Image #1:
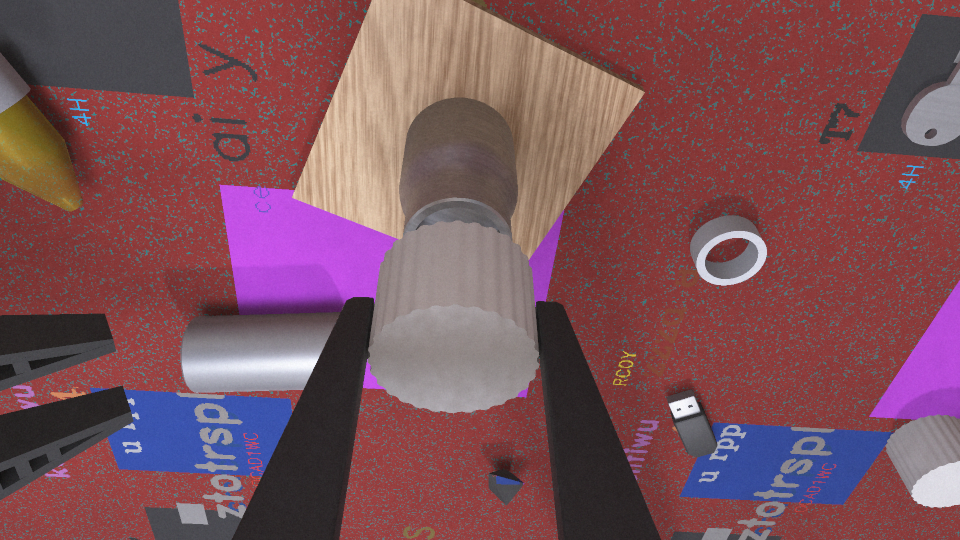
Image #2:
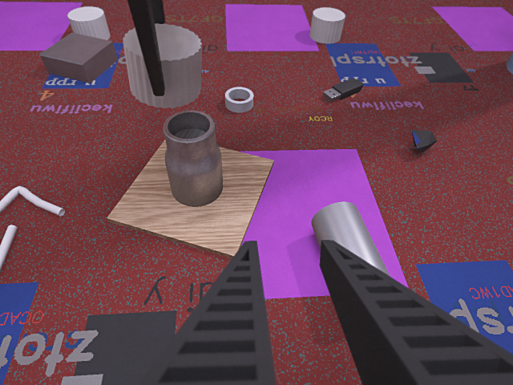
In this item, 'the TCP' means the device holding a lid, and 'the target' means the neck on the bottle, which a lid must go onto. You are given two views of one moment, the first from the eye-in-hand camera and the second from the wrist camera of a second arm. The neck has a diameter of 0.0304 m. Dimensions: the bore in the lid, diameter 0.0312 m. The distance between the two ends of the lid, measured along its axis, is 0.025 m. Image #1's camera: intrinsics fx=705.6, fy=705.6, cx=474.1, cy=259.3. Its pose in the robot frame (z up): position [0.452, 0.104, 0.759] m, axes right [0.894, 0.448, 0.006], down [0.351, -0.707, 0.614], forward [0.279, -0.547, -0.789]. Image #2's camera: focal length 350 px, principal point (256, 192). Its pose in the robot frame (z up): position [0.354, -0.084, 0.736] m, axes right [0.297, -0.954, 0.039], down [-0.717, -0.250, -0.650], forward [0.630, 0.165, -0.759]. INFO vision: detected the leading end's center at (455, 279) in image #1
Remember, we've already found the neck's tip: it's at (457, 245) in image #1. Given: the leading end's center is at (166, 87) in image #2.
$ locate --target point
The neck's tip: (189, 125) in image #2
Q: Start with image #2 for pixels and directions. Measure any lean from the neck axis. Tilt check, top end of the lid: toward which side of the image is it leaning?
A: Right
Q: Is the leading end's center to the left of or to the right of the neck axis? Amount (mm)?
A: Left, 9.1 mm
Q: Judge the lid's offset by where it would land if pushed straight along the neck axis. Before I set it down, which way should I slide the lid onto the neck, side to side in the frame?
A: Right
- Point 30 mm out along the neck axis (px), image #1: (455, 319)
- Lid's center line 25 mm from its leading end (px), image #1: (453, 361)
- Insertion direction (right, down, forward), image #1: [-0.01, -0.61, 0.79]
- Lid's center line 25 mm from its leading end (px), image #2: (163, 41)
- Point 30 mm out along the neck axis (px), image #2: (182, 79)
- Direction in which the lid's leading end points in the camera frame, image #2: [-0.13, 0.65, 0.75]
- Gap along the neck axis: 25.8 mm
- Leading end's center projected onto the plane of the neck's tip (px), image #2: (173, 126)
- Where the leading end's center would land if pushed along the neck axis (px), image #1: (457, 217)
